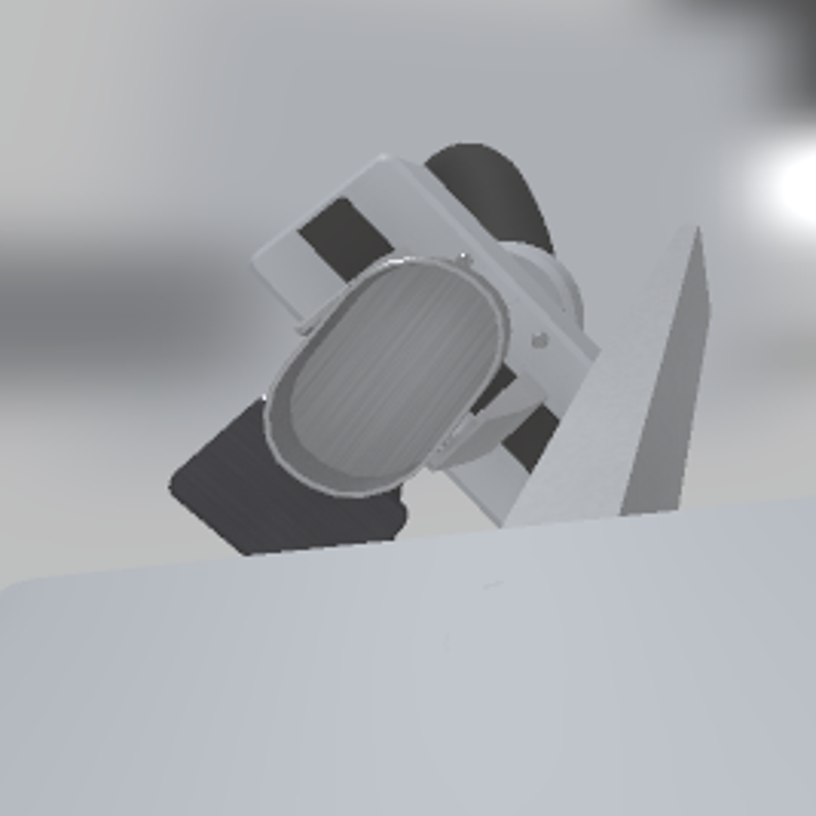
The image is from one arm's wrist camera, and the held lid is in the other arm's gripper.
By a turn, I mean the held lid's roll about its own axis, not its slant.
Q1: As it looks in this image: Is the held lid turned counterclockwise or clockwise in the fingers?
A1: counterclockwise

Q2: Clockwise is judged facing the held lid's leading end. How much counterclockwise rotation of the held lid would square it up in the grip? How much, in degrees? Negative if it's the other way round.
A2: -12

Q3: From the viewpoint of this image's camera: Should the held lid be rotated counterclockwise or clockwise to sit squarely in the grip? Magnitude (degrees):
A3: 12 degrees clockwise

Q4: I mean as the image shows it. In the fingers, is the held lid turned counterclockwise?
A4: yes
